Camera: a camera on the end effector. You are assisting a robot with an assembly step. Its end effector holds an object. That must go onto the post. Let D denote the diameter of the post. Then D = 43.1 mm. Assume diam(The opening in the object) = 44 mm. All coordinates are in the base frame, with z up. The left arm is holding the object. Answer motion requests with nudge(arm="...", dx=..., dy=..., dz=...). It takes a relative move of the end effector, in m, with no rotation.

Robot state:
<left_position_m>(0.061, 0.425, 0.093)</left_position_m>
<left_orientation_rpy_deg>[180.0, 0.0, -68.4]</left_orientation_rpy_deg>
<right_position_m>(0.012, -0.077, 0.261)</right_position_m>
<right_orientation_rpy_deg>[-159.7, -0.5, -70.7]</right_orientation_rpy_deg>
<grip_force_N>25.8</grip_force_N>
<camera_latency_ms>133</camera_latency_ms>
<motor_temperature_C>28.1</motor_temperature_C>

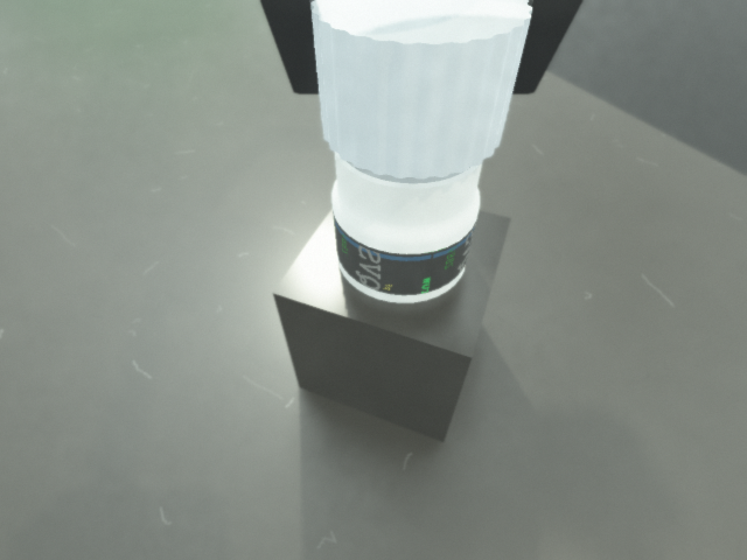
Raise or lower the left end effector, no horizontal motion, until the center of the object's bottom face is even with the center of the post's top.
nudge(arm="left", dx=0.000, dy=0.000, dz=-0.004)
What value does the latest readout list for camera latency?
133 ms
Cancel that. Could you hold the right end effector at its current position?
nudge(arm="right", dx=0.000, dy=0.000, dz=0.000)
